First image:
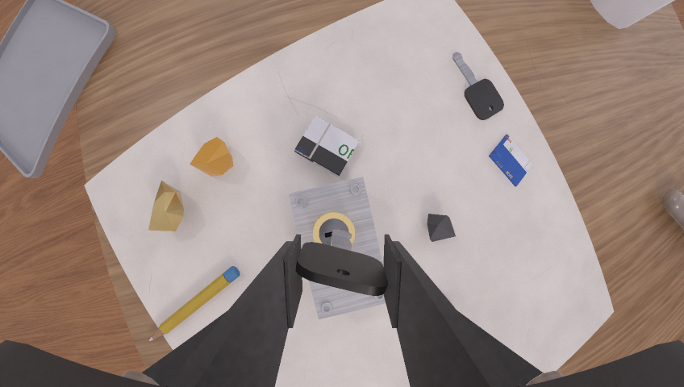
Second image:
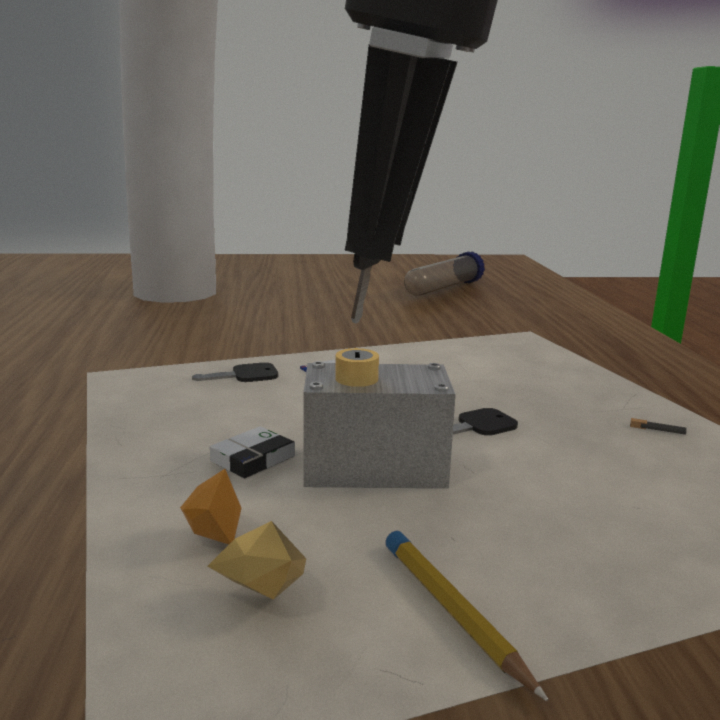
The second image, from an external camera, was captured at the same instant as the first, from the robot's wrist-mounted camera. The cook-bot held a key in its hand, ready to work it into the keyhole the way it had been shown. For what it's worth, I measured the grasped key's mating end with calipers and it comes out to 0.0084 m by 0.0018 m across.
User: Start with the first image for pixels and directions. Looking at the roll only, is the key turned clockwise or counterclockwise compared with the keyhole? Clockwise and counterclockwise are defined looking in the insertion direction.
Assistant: Clockwise
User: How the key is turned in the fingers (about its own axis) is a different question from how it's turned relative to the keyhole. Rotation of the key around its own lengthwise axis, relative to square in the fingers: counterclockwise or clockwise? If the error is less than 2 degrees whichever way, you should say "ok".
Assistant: Clockwise
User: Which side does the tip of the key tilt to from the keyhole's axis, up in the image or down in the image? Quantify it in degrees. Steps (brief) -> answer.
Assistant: Tip at [342, 231]
50 mm back along its center line: [342, 277]
If it were straight, that would be at [355, 244]
The difference has a component of 33.4 px down in the image
At about 3.45 px/mm, that's 33.4 / 3.45 = 9.7 mm
Its back end leans asin(9.7 / 50) = 11° that way, so its tip points up in the image
So: Up, 11 degrees
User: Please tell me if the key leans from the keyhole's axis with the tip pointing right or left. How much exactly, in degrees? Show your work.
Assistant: Tip at [342, 231]
50 mm back along its center line: [342, 277]
If it were straight, that would be at [355, 244]
The difference has a component of 13.1 px left
At about 3.5 px/mm, that's 13.1 / 3.5 = 3.7 mm
Its back end leans asin(3.7 / 50) = 4° that way, so its tip points right
So: Right, 4 degrees
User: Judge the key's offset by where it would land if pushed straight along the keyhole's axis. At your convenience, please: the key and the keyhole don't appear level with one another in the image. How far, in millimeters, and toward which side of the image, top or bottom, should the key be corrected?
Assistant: Toward the bottom, 1.8 mm
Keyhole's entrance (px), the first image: [333, 233]
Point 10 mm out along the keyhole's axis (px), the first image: [335, 235]
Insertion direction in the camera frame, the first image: [-0.07, 0.04, 1.00]
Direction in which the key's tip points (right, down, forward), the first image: [0.00, -0.15, 0.99]
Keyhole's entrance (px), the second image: [357, 355]
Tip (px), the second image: [355, 322]
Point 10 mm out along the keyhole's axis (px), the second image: [357, 334]
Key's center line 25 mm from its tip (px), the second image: [366, 271]
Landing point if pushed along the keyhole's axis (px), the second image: [354, 352]
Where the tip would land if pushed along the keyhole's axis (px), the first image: [339, 229]
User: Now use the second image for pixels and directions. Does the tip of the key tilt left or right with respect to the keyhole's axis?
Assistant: Left
